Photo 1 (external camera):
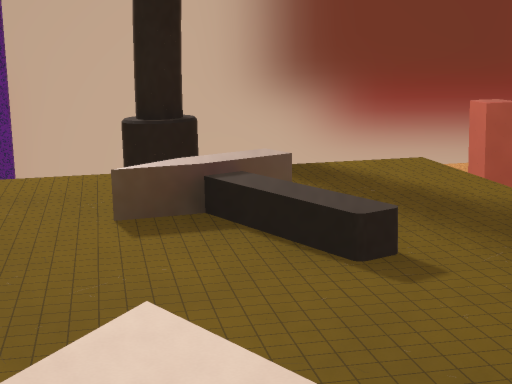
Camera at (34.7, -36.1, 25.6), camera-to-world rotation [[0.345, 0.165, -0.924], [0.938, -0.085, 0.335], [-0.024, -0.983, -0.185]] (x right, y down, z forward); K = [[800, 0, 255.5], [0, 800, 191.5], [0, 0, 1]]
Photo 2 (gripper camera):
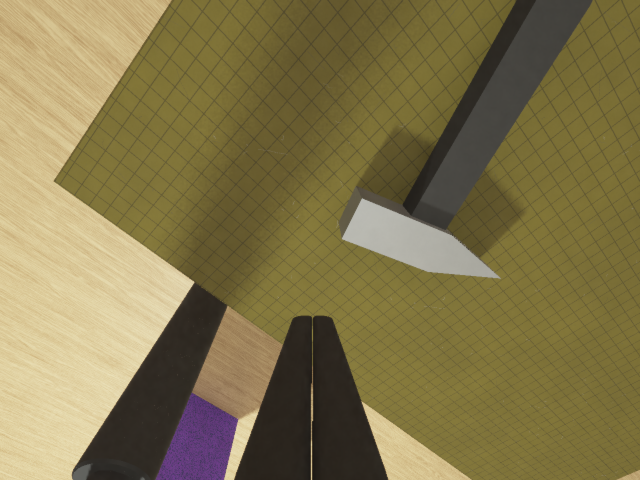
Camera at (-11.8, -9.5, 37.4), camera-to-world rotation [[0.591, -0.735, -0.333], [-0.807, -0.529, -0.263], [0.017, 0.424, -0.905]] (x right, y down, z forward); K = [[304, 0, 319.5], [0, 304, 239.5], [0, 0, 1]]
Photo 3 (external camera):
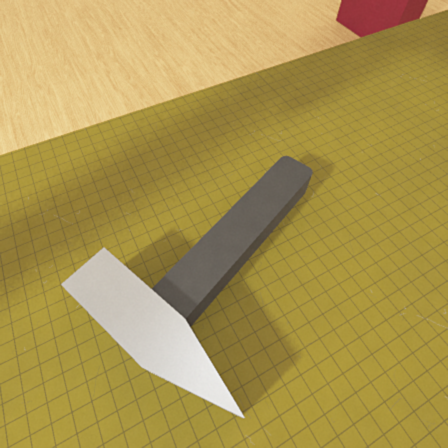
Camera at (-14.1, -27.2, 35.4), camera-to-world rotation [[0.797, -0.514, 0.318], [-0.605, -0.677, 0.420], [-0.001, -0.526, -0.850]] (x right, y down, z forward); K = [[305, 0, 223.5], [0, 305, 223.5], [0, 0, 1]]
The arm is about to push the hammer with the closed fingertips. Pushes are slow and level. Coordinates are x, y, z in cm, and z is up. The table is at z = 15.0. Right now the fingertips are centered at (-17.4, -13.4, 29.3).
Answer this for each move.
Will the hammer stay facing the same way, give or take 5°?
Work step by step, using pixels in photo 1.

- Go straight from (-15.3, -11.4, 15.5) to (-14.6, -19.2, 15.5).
Center of mass: (221, 183)
Path: (344, 185) to (241, 197)
The line of the push goes through the center of mass.
That leaves almost no lever to turn it.
Answer: Yes.
